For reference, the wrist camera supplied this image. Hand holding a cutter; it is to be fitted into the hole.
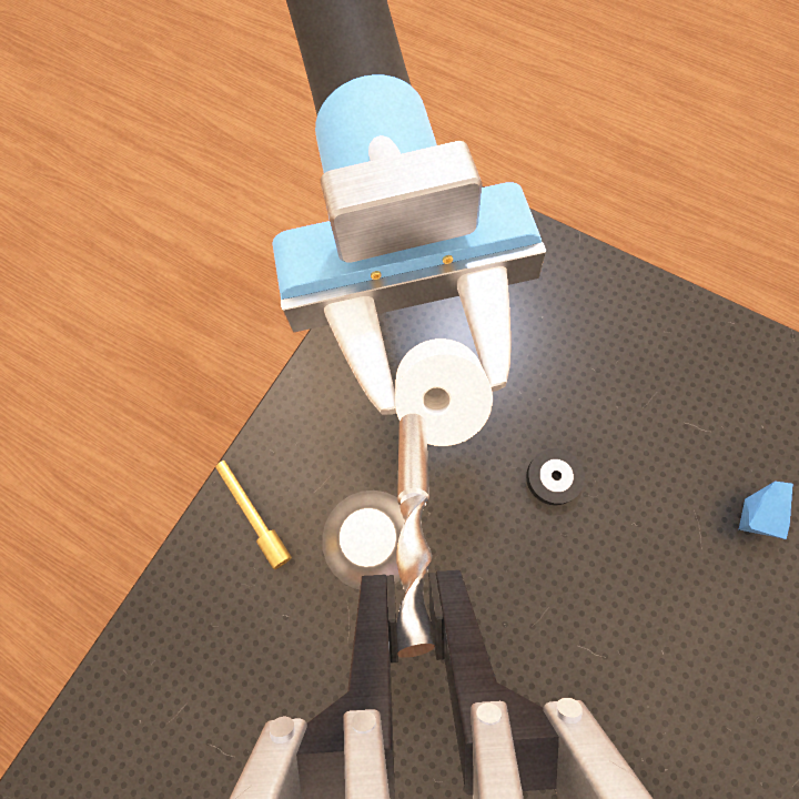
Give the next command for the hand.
Tilt the cutter's tail end 17° toward the viewer, pivoting on its leading end. Move the cutter 10.2 mm to the right. Then push it straight in.

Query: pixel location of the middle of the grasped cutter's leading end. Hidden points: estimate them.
[412, 422]

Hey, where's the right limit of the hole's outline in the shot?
[450, 399]

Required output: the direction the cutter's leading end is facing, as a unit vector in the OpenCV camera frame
[0.01, -0.57, 0.82]

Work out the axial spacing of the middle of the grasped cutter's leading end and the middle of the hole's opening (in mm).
21.6

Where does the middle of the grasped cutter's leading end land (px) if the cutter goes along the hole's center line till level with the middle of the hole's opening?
[411, 404]

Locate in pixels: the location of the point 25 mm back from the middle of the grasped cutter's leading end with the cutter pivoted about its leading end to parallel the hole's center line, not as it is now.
[413, 448]
